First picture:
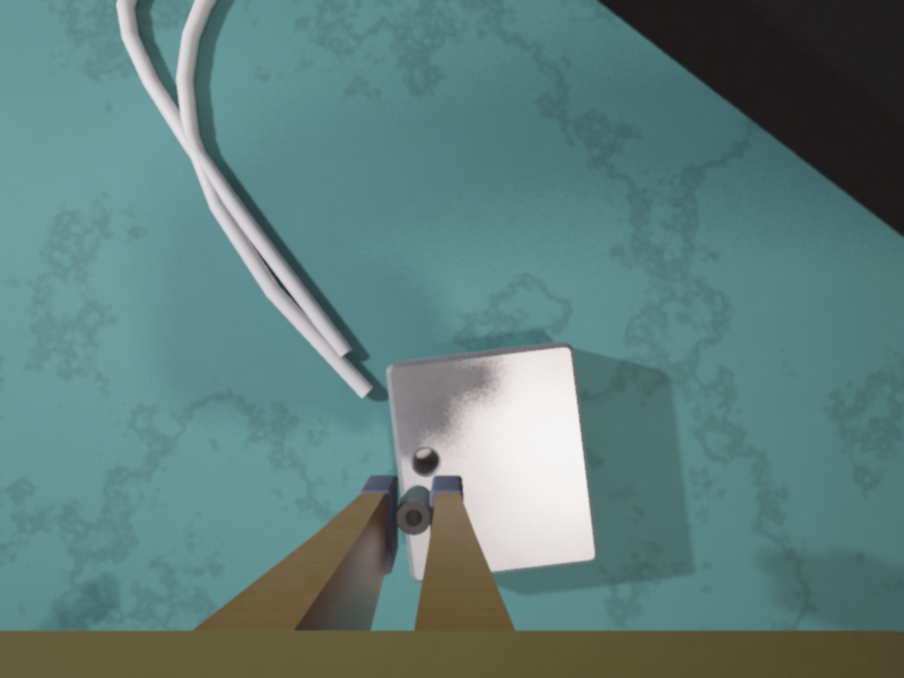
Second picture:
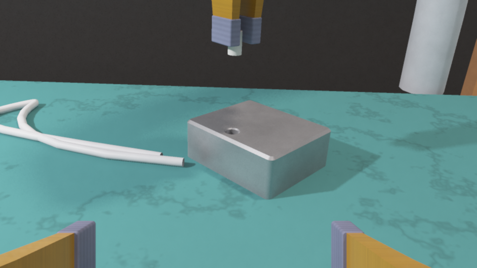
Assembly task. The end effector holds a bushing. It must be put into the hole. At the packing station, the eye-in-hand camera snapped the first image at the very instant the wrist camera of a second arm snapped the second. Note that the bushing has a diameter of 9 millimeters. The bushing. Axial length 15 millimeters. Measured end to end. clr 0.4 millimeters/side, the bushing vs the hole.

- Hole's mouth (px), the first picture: (426, 462)
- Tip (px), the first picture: (417, 501)
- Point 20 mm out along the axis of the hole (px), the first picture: (423, 474)
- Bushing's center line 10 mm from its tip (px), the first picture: (414, 511)
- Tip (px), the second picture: (234, 54)
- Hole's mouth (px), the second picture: (232, 131)
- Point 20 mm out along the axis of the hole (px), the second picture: (233, 104)
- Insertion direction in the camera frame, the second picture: [-0.04, 0.91, 0.41]
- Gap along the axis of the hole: 54.8 mm
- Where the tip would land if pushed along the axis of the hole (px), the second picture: (231, 130)
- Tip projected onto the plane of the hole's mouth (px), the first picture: (426, 460)
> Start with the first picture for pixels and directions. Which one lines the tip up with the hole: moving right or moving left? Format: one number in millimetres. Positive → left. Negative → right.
0.2
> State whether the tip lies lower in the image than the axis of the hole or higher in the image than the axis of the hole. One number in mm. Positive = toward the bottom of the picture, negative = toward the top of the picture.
-0.8
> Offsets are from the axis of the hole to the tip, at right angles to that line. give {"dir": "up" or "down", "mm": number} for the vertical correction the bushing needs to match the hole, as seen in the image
{"dir": "down", "mm": 0.8}
